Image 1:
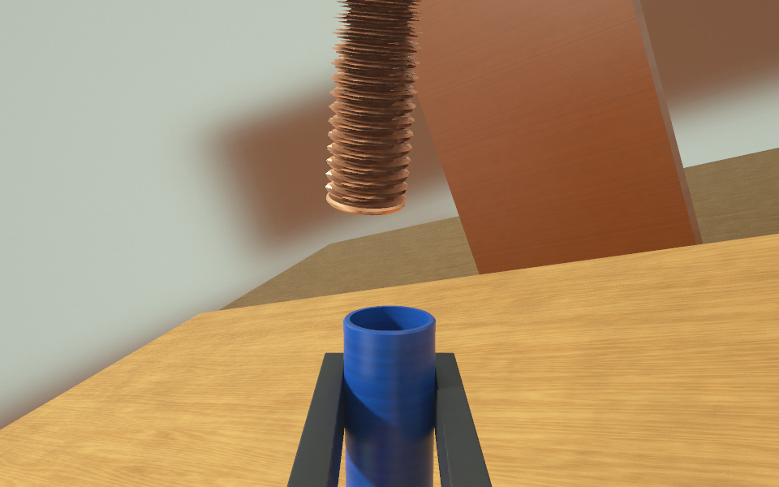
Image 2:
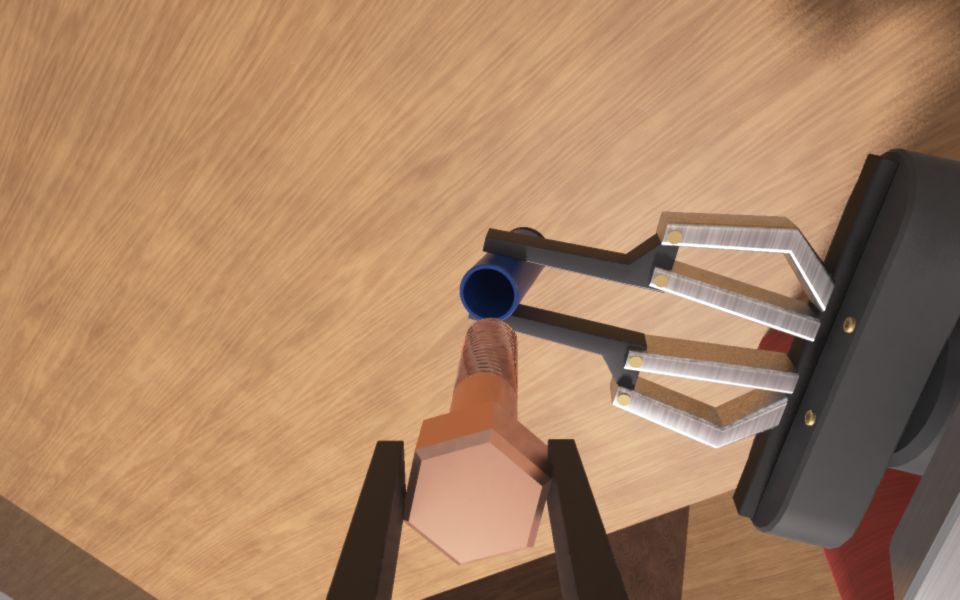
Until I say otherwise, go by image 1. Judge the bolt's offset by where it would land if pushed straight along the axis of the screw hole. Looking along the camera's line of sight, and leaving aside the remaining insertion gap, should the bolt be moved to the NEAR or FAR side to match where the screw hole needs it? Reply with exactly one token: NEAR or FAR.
FAR

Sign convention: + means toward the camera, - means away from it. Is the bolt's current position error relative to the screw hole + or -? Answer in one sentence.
The error is +.

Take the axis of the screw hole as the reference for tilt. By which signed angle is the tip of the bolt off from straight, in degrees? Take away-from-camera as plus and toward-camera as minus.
+11.8°

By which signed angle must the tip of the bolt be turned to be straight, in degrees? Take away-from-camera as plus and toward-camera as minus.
-11.8°

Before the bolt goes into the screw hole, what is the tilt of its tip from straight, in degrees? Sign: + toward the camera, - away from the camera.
-11.8°

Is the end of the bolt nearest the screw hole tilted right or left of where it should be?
left

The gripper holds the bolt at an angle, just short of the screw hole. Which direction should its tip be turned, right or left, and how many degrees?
Right, 4.5 degrees

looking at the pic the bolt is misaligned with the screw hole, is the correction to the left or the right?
to the right
